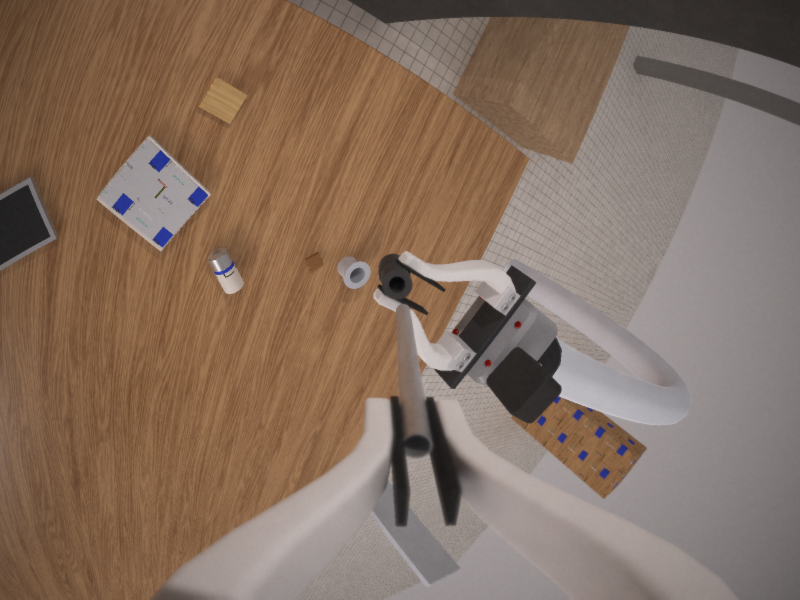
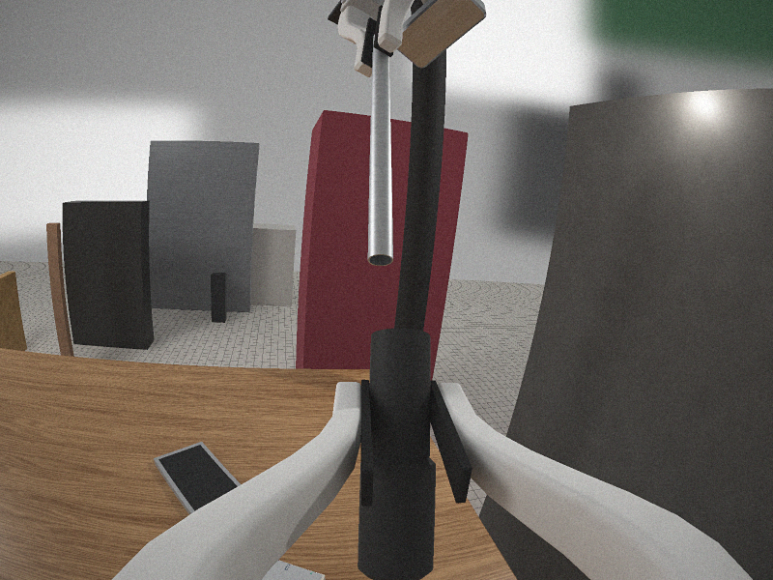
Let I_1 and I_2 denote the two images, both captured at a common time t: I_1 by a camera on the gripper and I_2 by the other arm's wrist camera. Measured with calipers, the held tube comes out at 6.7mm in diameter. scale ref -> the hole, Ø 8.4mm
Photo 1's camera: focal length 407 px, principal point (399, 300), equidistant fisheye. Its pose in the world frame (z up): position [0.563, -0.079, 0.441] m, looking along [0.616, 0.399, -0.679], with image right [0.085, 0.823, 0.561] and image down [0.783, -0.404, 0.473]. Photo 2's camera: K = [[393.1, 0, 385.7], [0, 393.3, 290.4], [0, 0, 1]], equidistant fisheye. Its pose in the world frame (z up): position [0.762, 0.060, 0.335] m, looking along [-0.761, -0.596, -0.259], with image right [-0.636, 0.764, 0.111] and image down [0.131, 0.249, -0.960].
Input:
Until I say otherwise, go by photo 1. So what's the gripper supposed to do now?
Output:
Swing the held tube's tail end 2.0 degrees to the right, pivoting on its tip. Move the held tube 2 mm to the left and 9 mm toward the top of the picture. Then slide it straight in.
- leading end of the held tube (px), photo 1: (403, 310)
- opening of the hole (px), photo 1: (397, 284)
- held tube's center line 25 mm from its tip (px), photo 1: (404, 326)
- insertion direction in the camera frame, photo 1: [-0.05, -0.22, 0.97]
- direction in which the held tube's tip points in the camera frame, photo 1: [-0.02, -0.23, 0.97]
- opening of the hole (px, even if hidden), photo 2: (400, 336)
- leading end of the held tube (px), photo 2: (380, 260)
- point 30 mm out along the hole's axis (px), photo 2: (401, 236)
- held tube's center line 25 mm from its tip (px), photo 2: (380, 185)
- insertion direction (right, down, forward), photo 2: [-0.03, 0.93, -0.37]
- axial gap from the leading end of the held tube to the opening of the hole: 19 mm
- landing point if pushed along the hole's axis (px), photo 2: (378, 328)
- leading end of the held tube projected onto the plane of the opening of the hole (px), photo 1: (400, 302)

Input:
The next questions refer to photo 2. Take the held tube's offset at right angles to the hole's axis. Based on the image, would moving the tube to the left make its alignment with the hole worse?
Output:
Yes

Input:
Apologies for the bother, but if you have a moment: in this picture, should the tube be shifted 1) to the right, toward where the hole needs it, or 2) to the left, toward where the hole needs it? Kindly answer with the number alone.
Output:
1

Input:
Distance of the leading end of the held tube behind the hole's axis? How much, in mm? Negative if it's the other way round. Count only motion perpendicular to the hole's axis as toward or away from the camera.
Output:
-7

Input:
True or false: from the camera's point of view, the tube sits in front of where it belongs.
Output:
True
